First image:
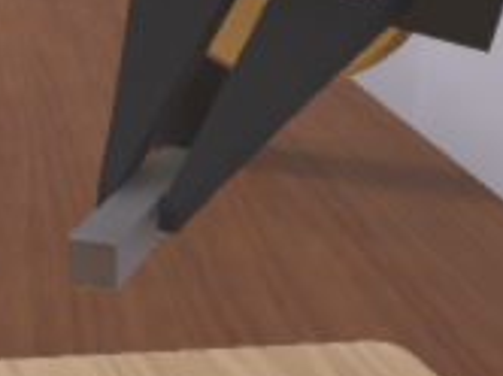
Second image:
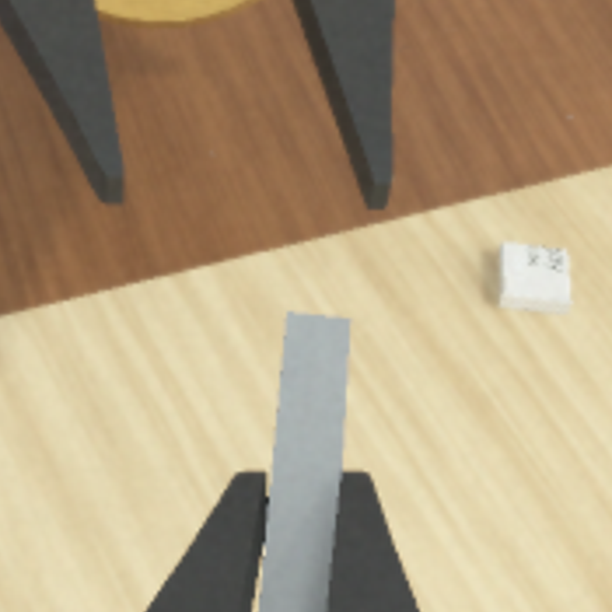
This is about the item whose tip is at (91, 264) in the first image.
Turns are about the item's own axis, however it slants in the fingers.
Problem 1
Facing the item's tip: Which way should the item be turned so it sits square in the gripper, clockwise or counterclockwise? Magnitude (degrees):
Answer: 8.7° clockwise
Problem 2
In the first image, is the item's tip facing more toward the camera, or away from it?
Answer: Toward
